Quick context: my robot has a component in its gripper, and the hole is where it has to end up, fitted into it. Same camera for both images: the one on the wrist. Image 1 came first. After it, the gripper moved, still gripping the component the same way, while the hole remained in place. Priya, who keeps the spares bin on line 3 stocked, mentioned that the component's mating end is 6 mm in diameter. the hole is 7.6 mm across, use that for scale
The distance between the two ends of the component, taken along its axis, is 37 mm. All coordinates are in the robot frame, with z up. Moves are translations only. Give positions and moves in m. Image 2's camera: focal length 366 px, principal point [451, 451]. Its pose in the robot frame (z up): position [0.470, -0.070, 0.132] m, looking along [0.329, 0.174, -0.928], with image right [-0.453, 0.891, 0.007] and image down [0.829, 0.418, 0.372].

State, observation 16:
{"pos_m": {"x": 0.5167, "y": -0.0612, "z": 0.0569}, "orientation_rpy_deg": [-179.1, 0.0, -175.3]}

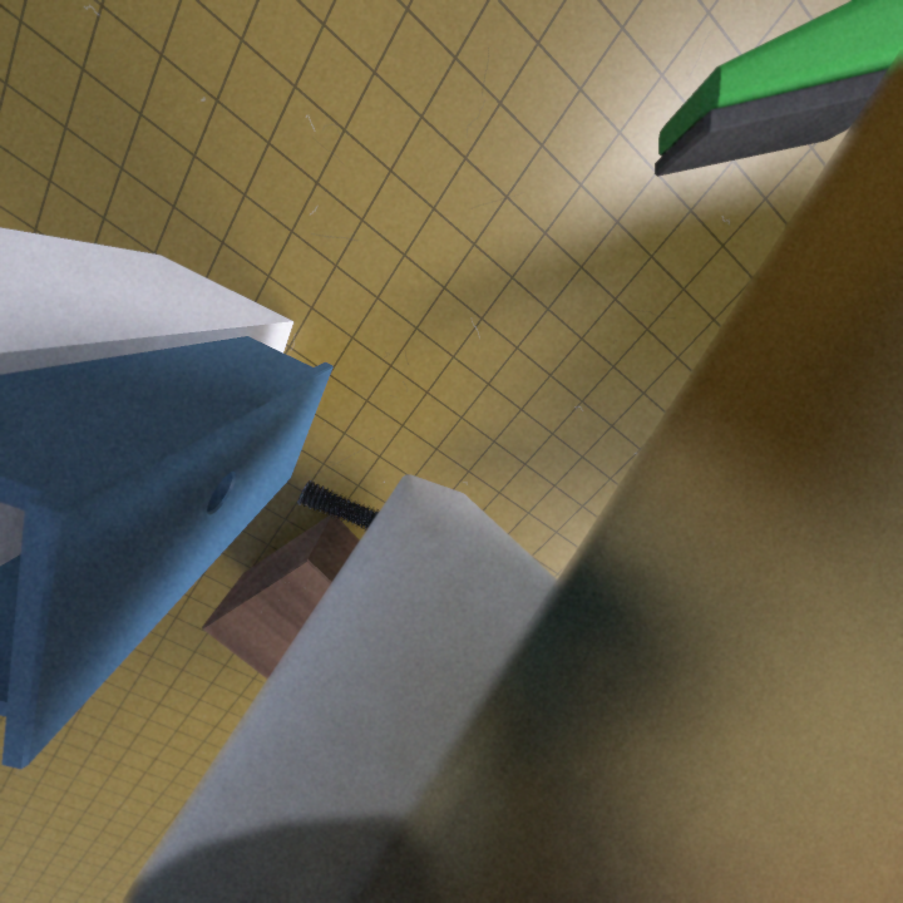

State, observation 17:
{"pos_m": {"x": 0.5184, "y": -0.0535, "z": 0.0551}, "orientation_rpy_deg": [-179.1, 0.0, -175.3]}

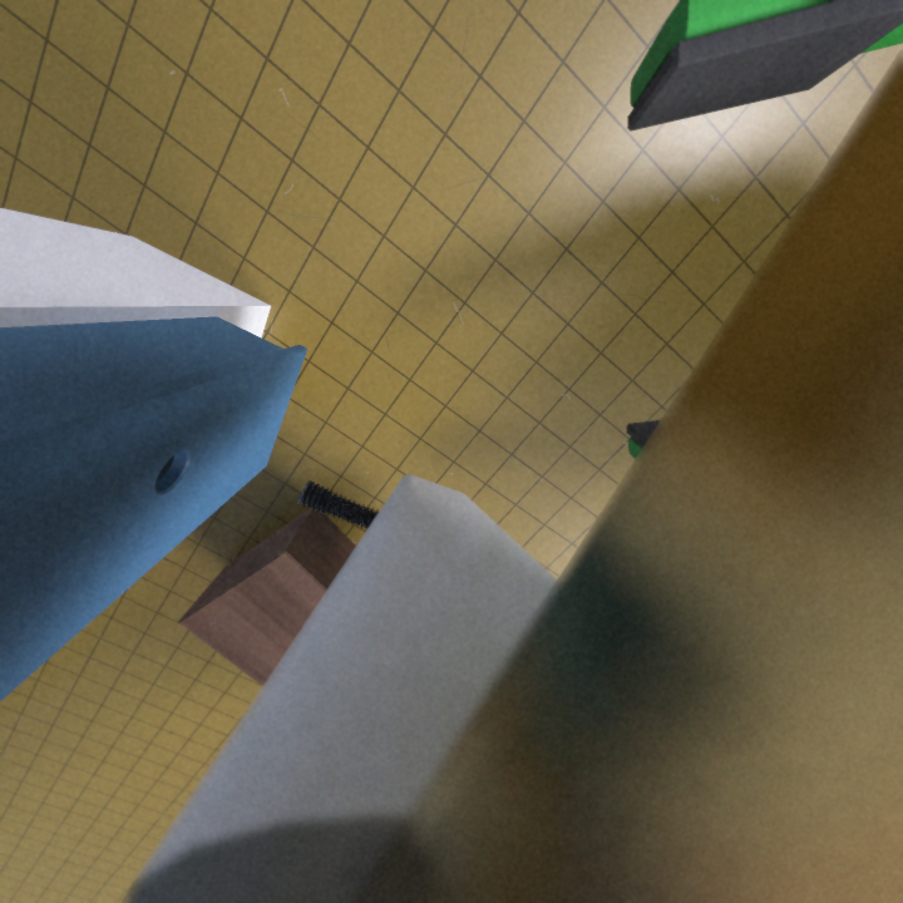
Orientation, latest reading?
[-179.1, 0.0, -175.3]

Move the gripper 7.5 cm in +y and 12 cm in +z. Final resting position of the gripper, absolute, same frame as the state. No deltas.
{"x": 0.5184, "y": 0.0215, "z": 0.1751}
